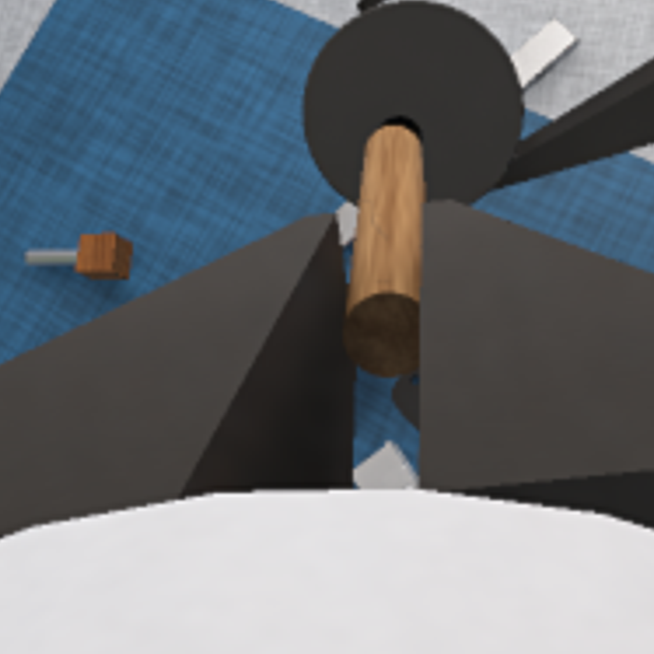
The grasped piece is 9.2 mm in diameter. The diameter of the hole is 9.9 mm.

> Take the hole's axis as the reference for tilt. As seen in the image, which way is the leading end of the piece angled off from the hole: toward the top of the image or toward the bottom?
top
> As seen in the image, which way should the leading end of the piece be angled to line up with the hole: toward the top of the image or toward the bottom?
bottom
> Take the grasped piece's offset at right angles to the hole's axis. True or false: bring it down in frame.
True
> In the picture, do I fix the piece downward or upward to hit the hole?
Fix it downward in the picture.
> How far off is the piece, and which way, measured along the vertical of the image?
3 mm toward the top
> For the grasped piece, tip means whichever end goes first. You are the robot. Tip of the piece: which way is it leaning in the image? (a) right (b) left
a
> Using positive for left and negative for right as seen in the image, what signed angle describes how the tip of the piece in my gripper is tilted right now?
-2.2°
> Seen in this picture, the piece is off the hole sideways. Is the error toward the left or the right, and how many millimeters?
Toward the left, 4 mm
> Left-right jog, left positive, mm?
-4 mm
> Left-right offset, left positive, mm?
4 mm
